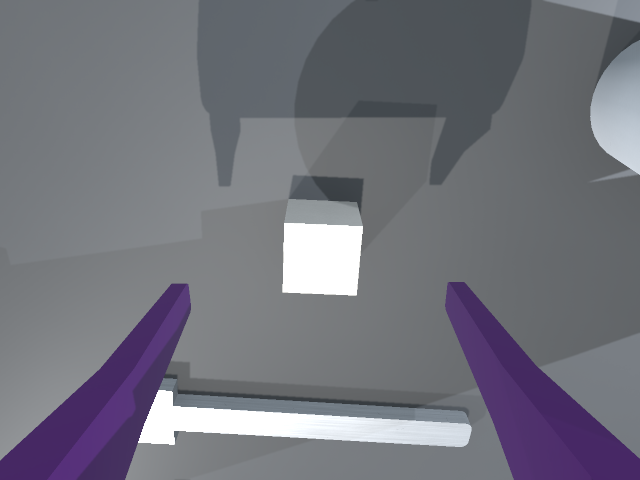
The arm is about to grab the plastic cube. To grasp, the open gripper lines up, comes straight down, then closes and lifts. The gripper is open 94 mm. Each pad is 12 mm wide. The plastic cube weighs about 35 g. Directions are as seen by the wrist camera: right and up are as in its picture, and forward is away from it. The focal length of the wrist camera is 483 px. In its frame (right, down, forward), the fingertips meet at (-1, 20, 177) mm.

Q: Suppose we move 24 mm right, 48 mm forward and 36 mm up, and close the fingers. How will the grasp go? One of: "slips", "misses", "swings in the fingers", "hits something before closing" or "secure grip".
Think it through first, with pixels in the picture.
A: Open fingertips: (269, 207) and (471, 206)
Their height above the table: 15 mm
Way in: clear.
The fingers overlap it by 19 mm from their tips.
They meet a corner or a slope.
That's too steep for friction to hold.
Answer: slips

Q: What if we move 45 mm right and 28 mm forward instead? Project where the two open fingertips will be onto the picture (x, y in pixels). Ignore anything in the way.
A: (313, 288) and (534, 286)

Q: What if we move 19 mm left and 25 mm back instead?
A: (107, 304) and (405, 303)

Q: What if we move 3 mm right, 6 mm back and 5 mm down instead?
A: (192, 313) and (458, 311)
